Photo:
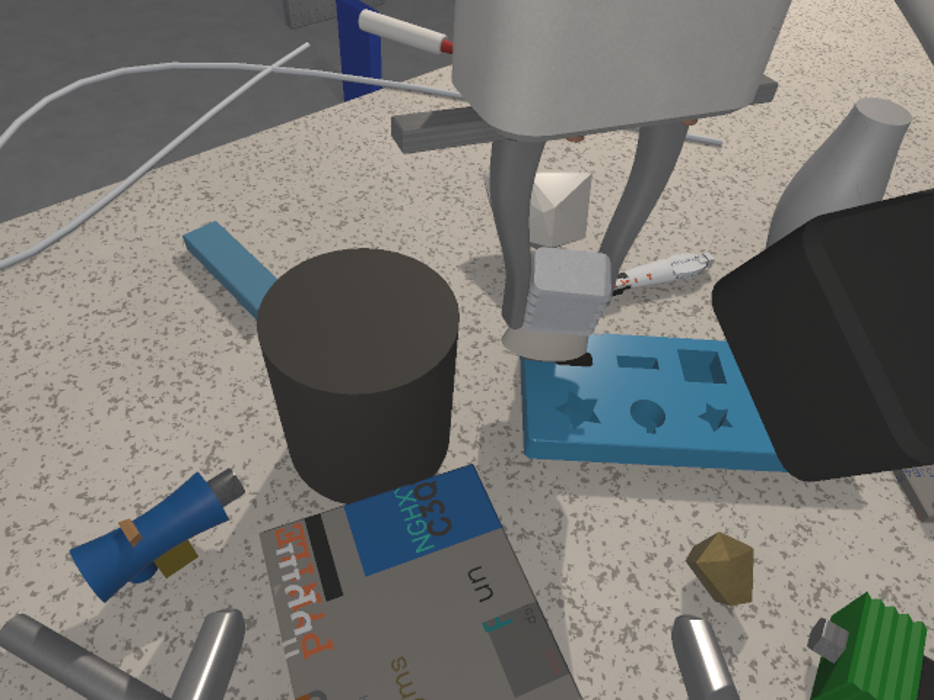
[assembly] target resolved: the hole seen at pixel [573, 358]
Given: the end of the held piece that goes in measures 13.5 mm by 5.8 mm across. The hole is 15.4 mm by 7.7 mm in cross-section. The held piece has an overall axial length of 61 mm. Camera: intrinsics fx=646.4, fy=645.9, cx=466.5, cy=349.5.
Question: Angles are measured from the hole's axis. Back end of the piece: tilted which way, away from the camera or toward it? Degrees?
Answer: Toward the camera, 13°
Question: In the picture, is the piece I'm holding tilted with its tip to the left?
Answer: Yes
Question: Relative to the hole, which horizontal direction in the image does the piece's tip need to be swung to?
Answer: Right
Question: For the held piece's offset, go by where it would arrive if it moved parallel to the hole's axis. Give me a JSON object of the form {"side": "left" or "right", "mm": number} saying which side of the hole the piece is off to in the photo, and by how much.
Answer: {"side": "left", "mm": 13.3}
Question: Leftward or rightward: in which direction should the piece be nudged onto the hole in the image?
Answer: Rightward
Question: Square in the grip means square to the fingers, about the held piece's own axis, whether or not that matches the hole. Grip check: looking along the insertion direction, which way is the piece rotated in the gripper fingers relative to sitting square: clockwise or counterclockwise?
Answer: Clockwise
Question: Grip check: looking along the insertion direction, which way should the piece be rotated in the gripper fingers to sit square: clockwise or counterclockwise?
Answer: Counterclockwise
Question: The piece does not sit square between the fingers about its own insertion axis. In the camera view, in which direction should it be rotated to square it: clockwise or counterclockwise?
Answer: Counterclockwise
